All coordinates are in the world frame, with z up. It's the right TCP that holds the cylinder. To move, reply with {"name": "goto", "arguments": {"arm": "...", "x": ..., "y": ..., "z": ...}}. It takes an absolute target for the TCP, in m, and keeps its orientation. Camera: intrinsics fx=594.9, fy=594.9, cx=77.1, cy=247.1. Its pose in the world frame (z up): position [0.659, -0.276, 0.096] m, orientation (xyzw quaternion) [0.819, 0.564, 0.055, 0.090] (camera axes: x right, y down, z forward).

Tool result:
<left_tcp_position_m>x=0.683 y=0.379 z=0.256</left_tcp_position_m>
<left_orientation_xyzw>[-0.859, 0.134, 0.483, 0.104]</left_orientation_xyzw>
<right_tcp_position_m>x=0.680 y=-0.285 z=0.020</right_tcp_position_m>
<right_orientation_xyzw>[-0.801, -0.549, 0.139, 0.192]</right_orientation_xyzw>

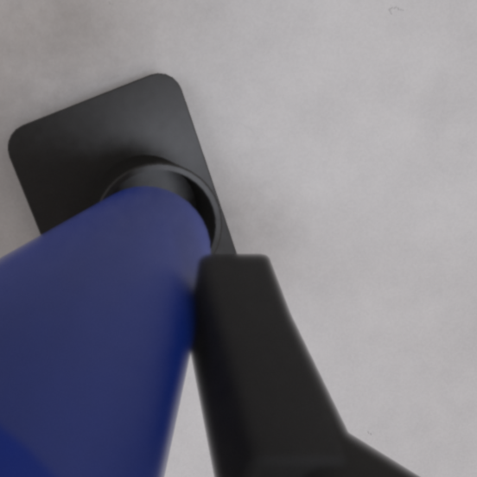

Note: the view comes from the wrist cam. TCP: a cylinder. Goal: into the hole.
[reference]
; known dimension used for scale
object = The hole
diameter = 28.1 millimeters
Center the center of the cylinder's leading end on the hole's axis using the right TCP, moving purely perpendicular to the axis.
{"name": "goto", "arguments": {"arm": "right", "x": 0.682, "y": -0.280, "z": 0.020}}
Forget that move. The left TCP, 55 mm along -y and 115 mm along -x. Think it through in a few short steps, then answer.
Now at x=0.683 y=0.379 z=0.256
Move by x=-0.115 y=-0.055 z=0.000
x: 0.683 - 0.115 = 0.568
y: 0.379 - 0.055 = 0.324
z: 0.256 + 0.000 = 0.256
Answer: {"name": "goto", "arguments": {"arm": "left", "x": 0.568, "y": 0.324, "z": 0.256}}
